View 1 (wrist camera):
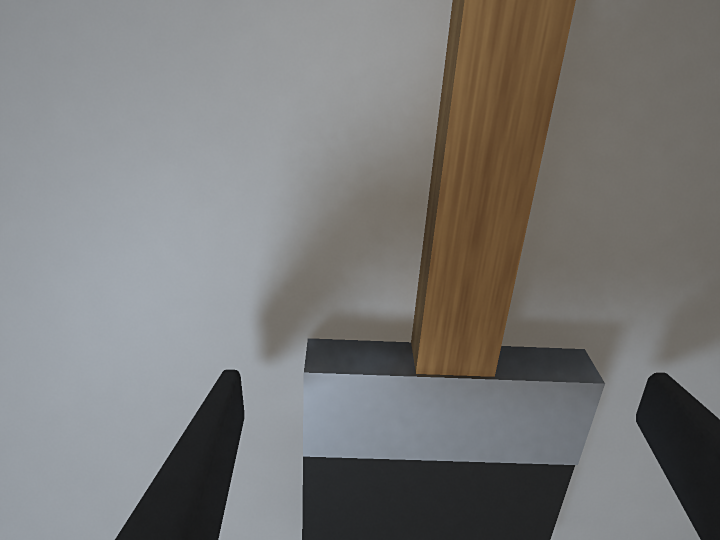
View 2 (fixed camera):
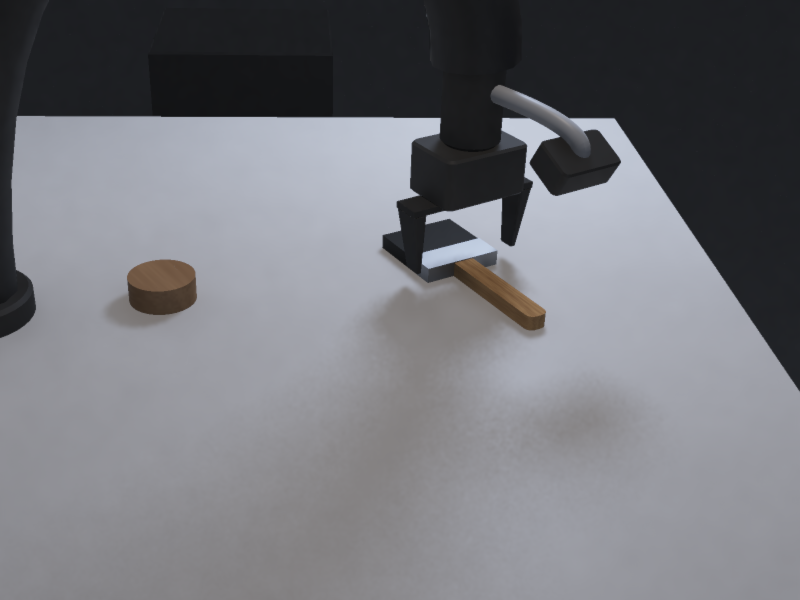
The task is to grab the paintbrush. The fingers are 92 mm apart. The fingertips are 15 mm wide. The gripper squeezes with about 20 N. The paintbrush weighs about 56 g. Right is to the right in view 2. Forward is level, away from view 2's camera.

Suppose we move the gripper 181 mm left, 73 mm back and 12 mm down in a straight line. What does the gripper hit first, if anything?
The paintbrush
